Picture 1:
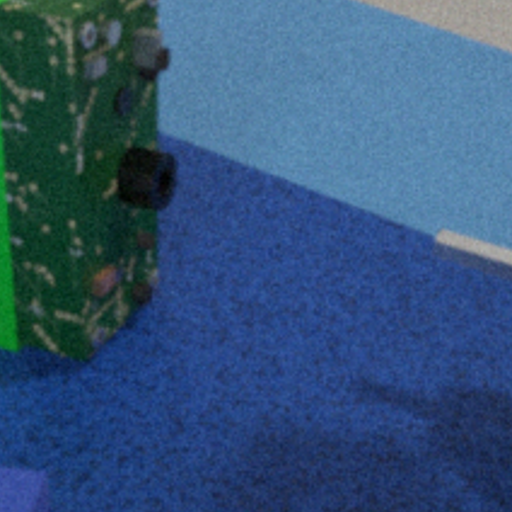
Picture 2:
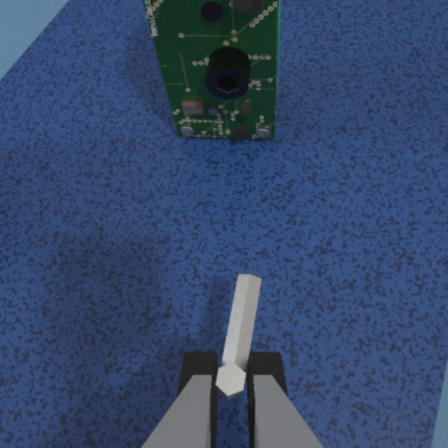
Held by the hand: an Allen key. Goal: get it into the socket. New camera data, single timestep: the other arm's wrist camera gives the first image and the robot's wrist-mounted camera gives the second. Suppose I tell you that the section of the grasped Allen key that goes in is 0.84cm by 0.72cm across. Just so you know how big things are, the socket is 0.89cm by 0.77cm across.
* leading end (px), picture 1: [437, 242]
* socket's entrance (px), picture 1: [164, 182]
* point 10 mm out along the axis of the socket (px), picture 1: [197, 189]
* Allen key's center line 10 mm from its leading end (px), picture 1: [473, 253]
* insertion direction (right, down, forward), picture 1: [-0.90, -0.23, 0.38]
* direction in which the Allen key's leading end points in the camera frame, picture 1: [-0.85, -0.31, 0.43]
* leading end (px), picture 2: [250, 277]
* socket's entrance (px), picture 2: [227, 84]
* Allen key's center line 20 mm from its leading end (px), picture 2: [238, 341]
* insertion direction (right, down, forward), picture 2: [0.09, -0.87, 0.49]
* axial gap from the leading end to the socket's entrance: 74.2 mm
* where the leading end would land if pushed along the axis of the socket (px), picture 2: [264, 99]
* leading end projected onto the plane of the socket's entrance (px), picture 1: [186, 187]

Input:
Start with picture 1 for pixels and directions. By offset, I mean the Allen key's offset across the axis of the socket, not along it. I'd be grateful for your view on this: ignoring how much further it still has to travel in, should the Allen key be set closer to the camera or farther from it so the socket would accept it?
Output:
closer

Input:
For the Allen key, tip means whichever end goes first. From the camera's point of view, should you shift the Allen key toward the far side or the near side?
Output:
The near side

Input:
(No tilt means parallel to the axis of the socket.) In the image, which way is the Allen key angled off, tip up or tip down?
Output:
Tip up

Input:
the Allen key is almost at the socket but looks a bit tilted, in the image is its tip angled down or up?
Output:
its tip is angled up.

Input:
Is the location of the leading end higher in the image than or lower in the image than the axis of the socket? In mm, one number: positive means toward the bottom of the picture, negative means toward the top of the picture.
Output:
0.2

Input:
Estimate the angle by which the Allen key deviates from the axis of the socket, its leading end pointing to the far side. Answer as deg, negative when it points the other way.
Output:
3.7

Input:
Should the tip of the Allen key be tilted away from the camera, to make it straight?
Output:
No
